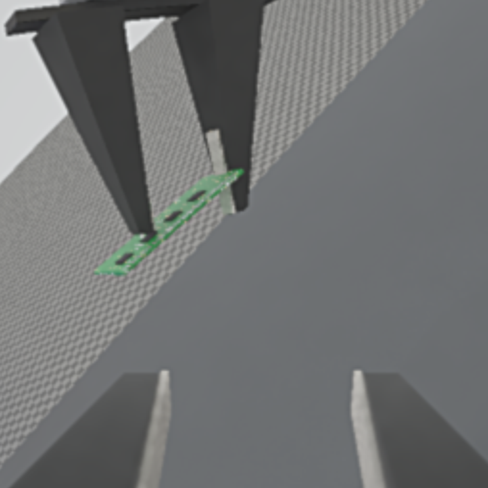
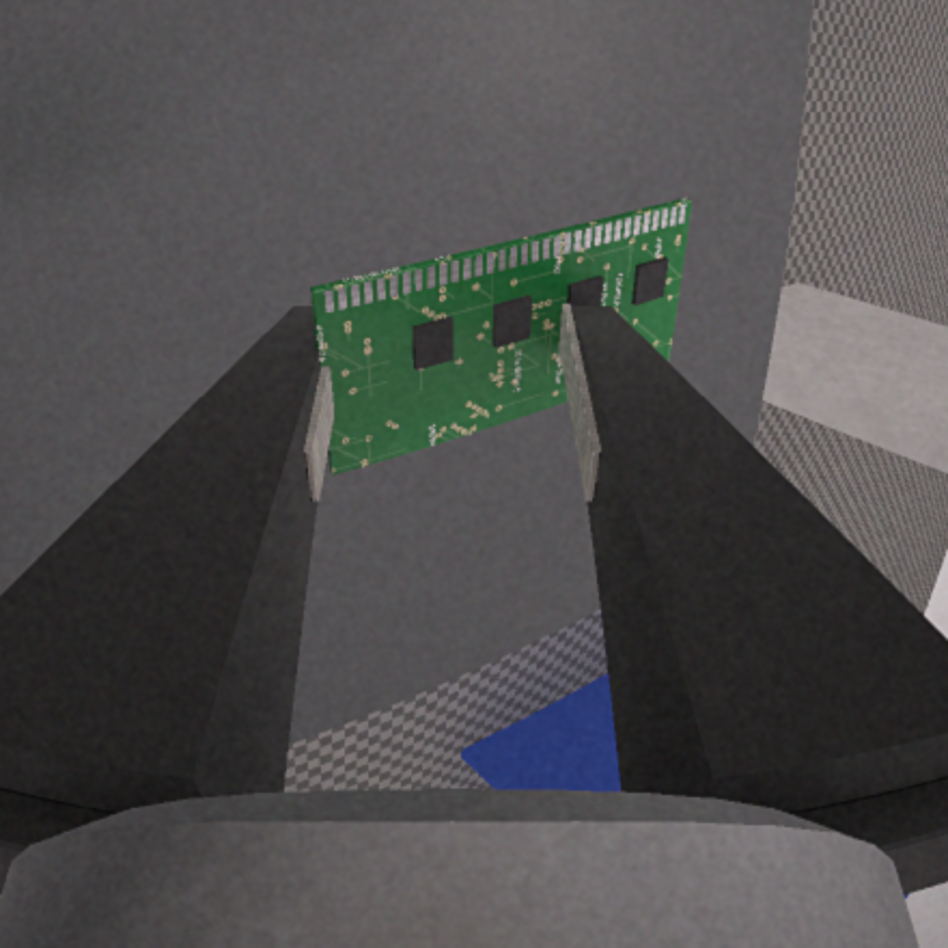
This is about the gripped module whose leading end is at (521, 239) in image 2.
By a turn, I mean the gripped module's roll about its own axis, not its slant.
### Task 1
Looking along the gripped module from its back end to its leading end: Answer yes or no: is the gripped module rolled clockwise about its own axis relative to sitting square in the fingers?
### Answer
Yes
